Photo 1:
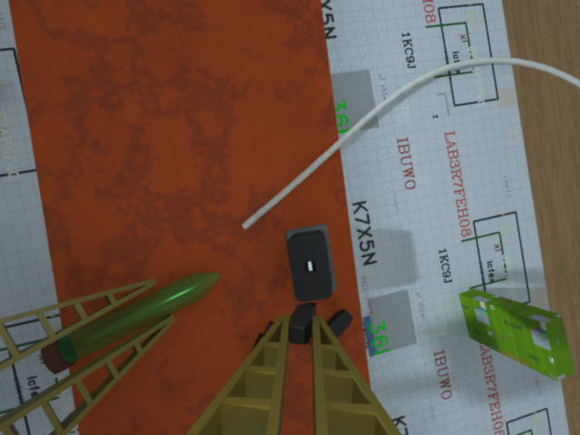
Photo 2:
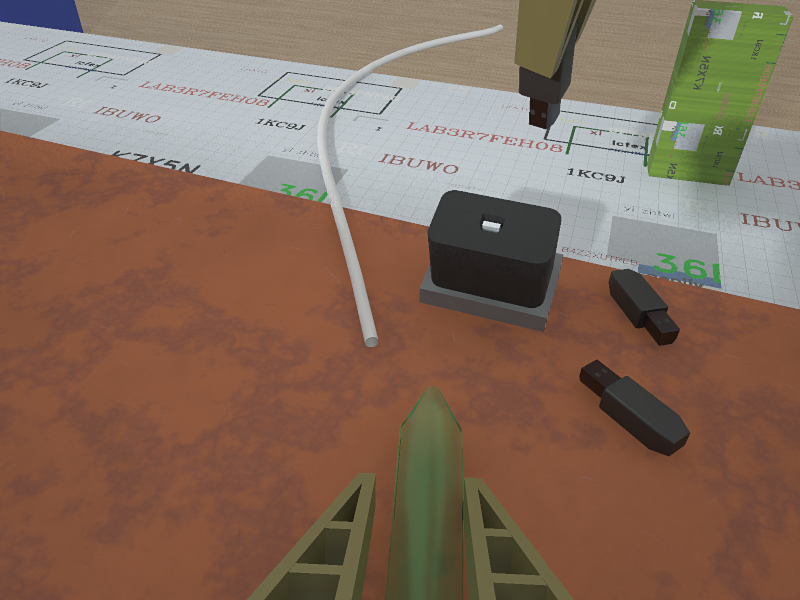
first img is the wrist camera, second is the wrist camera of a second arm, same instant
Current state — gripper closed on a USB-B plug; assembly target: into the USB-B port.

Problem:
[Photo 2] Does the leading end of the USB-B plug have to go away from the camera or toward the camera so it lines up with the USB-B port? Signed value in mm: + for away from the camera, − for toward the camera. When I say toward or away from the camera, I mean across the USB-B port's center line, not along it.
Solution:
2.3
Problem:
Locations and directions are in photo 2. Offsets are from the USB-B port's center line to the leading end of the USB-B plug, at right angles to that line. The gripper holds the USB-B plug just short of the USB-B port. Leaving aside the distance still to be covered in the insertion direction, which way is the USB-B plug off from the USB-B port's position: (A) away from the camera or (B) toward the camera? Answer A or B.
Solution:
B
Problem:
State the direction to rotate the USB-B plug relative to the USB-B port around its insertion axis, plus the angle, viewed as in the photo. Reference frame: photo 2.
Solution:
counterclockwise, 11°
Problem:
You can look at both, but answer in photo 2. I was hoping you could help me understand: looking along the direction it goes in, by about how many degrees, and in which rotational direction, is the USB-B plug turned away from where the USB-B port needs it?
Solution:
11° clockwise
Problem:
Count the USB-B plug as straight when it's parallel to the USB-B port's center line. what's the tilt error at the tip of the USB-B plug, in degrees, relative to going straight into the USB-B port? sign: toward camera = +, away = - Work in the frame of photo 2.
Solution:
-5°
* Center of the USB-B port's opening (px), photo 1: (310, 266)
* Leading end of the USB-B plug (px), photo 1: (309, 309)
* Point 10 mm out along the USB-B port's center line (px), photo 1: (309, 269)
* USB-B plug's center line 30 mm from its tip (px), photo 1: (300, 327)
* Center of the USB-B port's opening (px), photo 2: (491, 223)
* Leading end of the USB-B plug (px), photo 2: (542, 119)
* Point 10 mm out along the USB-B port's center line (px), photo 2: (492, 205)
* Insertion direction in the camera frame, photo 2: [0.09, 0.55, 0.83]
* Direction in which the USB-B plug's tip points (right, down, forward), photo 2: [0.14, 0.49, 0.86]
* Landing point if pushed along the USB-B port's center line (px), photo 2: (529, 230)
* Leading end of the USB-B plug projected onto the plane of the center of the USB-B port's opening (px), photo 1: (313, 286)
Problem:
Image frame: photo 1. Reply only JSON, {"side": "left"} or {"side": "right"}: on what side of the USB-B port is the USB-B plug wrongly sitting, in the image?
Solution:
{"side": "right"}
